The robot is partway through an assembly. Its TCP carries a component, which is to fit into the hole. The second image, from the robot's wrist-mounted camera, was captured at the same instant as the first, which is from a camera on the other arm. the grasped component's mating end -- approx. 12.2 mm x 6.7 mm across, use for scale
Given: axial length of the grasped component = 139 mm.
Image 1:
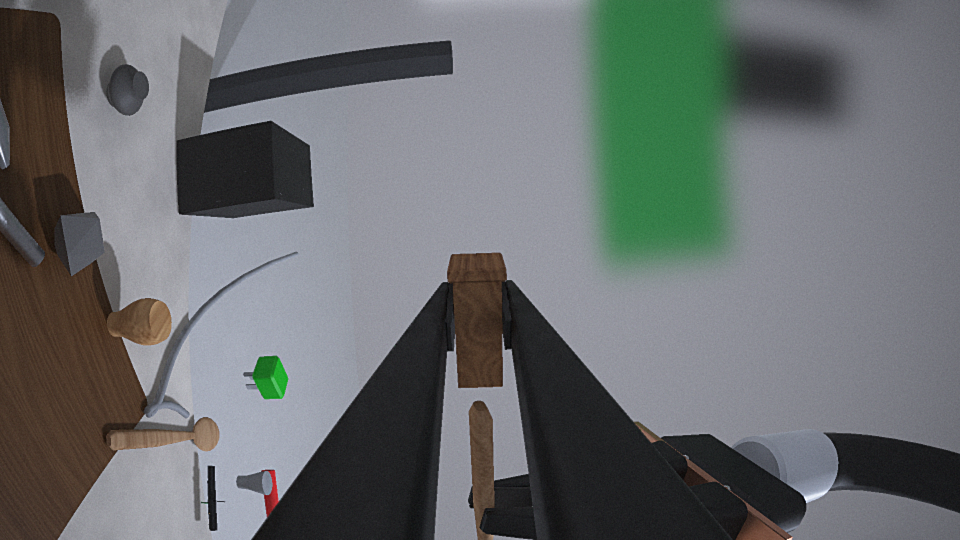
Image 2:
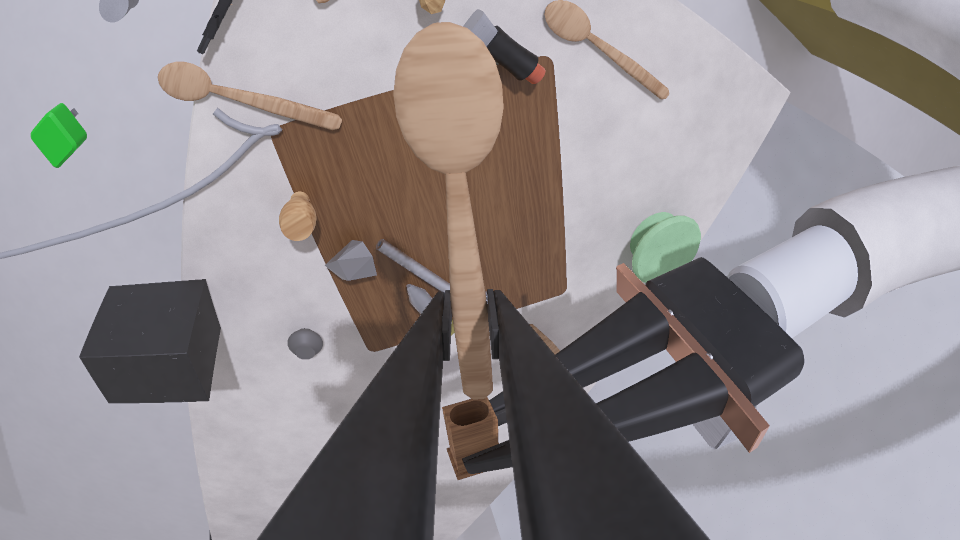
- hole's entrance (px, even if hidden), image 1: (480, 374)
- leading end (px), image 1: (480, 405)
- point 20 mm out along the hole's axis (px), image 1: (481, 423)
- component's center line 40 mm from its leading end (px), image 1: (483, 491)
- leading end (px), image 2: (478, 395)
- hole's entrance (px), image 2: (469, 412)
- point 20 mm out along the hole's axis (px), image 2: (465, 383)
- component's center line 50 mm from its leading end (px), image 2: (468, 304)
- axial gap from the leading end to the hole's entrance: 9.8 mm
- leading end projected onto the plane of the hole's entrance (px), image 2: (479, 409)
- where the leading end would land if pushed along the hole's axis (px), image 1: (479, 380)
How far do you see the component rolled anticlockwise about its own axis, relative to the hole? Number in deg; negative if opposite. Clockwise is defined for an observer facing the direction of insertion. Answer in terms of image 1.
-17
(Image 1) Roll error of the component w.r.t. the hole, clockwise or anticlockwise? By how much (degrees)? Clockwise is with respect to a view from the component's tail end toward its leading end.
clockwise, 17°
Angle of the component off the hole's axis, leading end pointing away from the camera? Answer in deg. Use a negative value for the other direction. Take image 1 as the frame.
-1
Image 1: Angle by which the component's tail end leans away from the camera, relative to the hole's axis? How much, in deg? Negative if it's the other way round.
1
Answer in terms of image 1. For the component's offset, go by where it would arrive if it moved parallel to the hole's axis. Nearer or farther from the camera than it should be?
nearer
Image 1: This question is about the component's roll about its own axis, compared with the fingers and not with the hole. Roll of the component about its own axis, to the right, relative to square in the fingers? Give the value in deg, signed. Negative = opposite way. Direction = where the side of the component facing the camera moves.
0
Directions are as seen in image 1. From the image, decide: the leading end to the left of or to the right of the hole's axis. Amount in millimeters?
left, 0.4 mm
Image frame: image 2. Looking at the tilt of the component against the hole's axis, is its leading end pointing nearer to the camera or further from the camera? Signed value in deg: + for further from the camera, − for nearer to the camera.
0
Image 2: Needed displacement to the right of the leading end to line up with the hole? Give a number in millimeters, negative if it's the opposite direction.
-4.6
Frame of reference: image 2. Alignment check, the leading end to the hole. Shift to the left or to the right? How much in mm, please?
left, 4.6 mm
